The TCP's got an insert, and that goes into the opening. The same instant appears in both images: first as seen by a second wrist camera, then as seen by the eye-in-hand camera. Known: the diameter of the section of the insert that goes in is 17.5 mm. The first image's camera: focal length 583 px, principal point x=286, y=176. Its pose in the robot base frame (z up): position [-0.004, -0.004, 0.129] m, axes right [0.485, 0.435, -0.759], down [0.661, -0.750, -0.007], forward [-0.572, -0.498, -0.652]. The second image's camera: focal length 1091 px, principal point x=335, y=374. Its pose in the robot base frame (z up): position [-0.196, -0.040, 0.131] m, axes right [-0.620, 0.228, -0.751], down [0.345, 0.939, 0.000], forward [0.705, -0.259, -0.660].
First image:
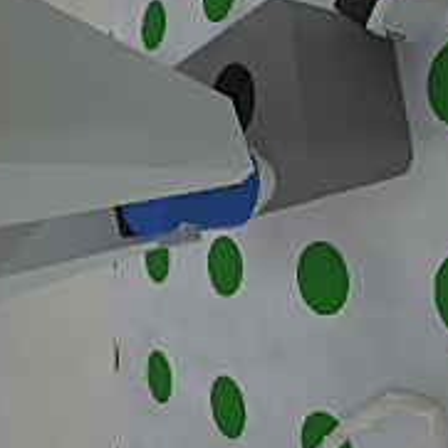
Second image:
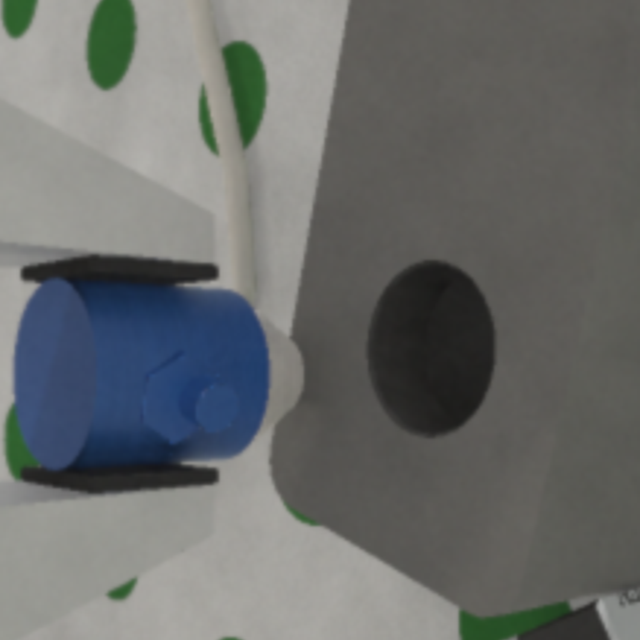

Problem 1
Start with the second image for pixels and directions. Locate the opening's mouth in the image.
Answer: x=427, y=349
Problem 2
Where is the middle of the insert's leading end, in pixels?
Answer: x=280, y=374
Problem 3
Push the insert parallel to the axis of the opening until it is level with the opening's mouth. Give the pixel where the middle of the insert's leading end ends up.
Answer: x=287, y=374
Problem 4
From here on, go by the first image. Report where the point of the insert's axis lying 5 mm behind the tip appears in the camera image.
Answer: x=245, y=181
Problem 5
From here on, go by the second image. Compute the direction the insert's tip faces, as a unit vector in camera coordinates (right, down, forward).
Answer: [0.77, 0.00, 0.64]
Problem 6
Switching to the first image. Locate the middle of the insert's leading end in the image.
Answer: x=262, y=181
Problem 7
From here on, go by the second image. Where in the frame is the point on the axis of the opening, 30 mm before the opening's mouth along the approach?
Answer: x=215, y=344
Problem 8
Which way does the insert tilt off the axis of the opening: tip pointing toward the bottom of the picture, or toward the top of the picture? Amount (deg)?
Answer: 0 degrees
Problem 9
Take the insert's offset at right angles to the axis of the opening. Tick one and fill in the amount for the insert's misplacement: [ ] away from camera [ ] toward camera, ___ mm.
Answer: Away from camera, 25.9 mm
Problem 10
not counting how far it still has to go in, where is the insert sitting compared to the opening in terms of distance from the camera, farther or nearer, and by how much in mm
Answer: farther, 25.9 mm
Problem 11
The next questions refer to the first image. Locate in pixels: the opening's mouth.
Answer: x=231, y=101
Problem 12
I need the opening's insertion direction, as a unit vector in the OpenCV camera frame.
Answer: [0.76, 0.01, 0.65]
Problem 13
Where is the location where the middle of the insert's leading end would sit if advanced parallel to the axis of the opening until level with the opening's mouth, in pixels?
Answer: x=266, y=181
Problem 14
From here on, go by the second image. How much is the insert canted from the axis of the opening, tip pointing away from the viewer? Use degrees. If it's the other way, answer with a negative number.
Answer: -2
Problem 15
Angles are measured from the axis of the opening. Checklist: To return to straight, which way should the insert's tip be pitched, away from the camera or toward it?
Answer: The tip should be pitched 2° away from the camera.
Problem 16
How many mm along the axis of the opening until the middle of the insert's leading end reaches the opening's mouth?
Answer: 1.3 mm
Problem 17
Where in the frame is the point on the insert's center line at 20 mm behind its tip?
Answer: x=148, y=374
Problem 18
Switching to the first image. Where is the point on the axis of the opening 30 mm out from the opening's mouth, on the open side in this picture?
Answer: x=127, y=89
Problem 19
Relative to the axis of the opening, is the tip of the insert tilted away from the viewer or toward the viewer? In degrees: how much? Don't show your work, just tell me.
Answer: 1 degree away
